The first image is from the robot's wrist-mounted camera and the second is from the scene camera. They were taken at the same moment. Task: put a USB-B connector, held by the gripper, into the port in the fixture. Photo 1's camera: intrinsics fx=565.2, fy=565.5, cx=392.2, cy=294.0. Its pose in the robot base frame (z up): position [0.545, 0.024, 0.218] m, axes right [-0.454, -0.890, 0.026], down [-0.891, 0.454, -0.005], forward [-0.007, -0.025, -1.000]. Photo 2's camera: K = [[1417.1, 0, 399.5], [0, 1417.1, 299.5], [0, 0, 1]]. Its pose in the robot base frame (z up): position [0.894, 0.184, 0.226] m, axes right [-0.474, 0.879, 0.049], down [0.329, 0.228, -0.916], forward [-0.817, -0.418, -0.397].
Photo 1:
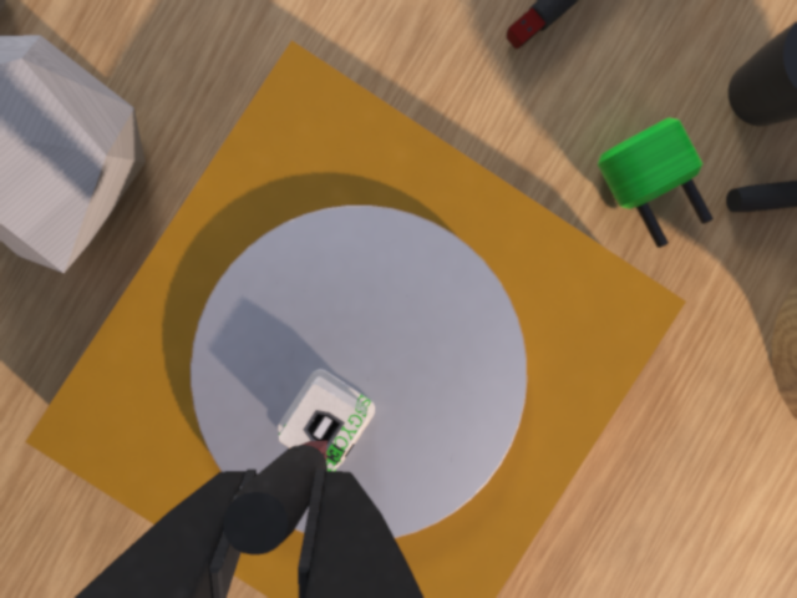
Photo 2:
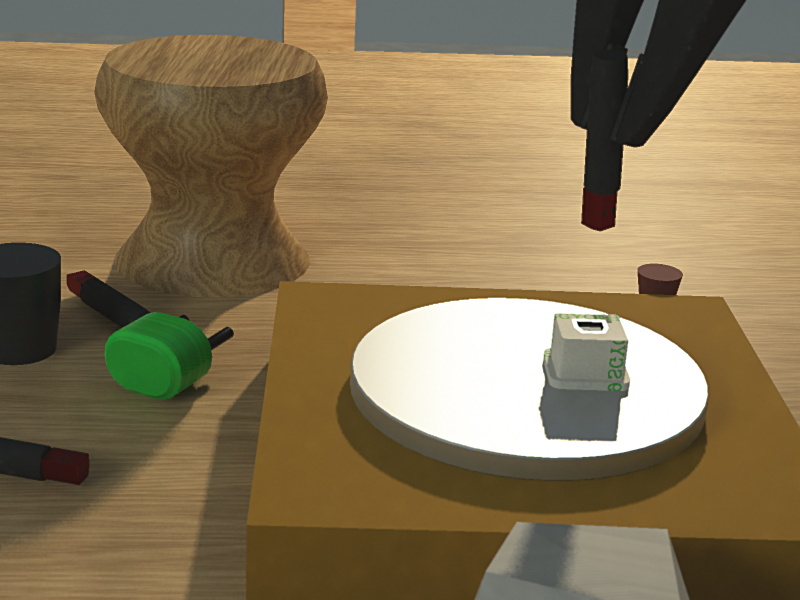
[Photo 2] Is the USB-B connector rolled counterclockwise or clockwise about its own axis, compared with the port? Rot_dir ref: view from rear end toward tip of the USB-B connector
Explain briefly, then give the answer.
Across its tip, its midline runs from [589, 228] to [609, 221]
Matched to the port, that would run from [586, 225] to [613, 225]
So it's rolled about 33° counterclockwise
Final answer: counterclockwise

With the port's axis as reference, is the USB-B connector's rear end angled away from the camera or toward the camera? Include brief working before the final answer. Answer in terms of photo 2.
Tip at [599, 225]
50 mm back along its center line: [610, 62]
If it were straight, that would be at [618, 58]
The difference has a component of 4.1 px toward the camera
At about 0.84 px/mm, that's 4.1 / 0.84 = 4.9 mm
Its rear end leans asin(4.9 / 50) = 6° that way, so its tip points away from the camera
Final answer: toward

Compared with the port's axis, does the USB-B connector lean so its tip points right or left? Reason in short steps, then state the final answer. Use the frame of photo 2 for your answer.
Tip at [599, 225]
50 mm back along its center line: [610, 62]
If it were straight, that would be at [618, 58]
The difference has a component of 7.6 px left
At about 3.62 px/mm, that's 7.6 / 3.62 = 2.1 mm
Its rear end leans asin(2.1 / 50) = 2° that way, so its tip points right
Final answer: right

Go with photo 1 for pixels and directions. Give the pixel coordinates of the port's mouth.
[322, 428]

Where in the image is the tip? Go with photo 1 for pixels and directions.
[311, 458]

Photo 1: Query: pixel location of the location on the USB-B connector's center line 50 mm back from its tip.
[259, 519]

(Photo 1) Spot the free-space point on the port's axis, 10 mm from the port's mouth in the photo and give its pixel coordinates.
[319, 436]

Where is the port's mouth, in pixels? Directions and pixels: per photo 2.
[590, 326]

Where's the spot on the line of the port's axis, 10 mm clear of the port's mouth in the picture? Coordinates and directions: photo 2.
[594, 296]

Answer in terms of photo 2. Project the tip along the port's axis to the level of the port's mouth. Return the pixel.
[588, 325]

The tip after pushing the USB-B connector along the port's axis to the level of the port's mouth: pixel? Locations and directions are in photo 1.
[324, 426]
